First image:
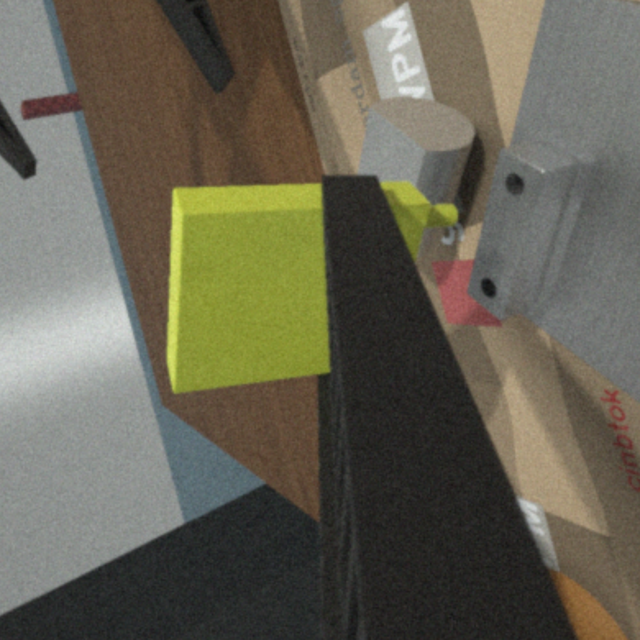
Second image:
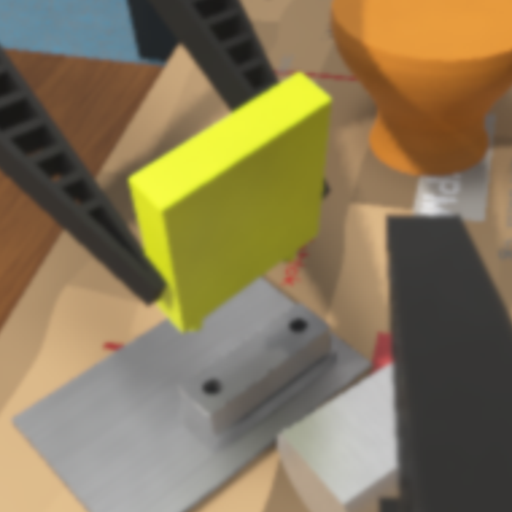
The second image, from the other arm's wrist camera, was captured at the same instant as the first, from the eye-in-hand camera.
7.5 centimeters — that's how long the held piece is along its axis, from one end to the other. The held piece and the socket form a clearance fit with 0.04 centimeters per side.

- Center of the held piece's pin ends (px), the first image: x=436, y=273
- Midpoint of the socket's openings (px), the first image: x=500, y=239
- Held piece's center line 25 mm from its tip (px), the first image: x=356, y=280
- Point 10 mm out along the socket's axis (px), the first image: x=477, y=247
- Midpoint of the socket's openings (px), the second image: x=256, y=355
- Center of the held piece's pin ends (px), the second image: x=241, y=289
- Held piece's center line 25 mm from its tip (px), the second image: x=239, y=247
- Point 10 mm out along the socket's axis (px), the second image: x=254, y=336
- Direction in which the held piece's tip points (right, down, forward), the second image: [-0.09, 0.49, 0.86]
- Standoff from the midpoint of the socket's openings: 30.2 mm
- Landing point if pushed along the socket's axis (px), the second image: x=250, y=348
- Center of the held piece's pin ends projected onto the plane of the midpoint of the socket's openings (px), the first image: x=509, y=245
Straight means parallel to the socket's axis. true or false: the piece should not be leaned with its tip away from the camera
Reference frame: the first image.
false
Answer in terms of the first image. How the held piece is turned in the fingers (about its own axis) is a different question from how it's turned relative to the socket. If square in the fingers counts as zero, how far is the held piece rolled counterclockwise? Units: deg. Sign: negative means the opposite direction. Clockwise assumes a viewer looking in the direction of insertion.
1
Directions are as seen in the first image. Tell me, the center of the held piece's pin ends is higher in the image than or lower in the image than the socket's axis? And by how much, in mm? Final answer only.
2.9 mm lower
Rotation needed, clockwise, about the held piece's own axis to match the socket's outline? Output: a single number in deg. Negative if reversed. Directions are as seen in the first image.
0
